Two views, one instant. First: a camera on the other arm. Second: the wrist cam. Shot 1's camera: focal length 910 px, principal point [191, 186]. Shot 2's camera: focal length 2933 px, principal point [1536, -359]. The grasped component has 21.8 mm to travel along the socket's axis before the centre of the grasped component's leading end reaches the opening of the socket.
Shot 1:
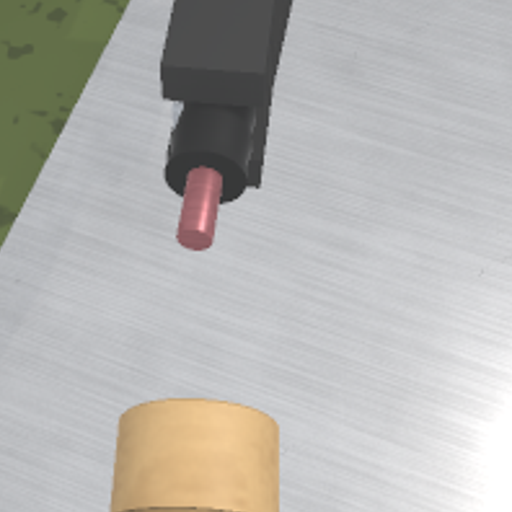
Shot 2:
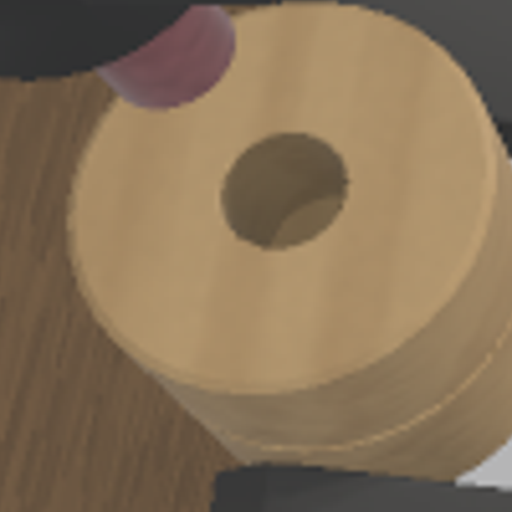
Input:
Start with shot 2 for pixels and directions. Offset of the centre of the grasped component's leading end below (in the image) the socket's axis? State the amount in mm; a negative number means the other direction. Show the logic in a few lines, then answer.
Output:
Tip at [174, 54], socket at [283, 189]
Gap along the axis ≈ 21.8 mm
Pushed straight in, it lands at [300, 226]
Its miss has a component of 37.0 px down in the image
Scale that way ≈ 23.23 px/mm
Offset = 37.0 / 23.23 = 1.6 mm
Final answer: 1.6
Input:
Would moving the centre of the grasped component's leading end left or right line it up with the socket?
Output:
Left
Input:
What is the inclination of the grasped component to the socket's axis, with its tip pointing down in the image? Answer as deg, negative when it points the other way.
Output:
5
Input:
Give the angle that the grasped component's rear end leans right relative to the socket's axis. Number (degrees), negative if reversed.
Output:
-7
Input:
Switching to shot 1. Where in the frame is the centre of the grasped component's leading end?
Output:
[194, 240]
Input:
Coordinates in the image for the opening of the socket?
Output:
[199, 423]
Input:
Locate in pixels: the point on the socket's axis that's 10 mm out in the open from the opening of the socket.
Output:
[203, 336]
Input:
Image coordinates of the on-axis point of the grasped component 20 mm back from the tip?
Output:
[215, 119]
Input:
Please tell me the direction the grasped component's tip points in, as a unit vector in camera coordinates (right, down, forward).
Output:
[-0.14, 0.77, -0.62]
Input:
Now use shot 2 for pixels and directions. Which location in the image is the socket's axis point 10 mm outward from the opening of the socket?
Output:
[229, 115]
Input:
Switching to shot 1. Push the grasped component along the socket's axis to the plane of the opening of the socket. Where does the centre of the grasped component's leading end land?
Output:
[183, 419]
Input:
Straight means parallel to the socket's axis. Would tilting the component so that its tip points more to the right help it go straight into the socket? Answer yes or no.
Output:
yes
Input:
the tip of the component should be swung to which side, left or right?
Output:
right
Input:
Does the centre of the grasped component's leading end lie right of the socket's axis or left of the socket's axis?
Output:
Left
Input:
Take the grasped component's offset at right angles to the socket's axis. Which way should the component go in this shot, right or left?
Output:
It should go right.
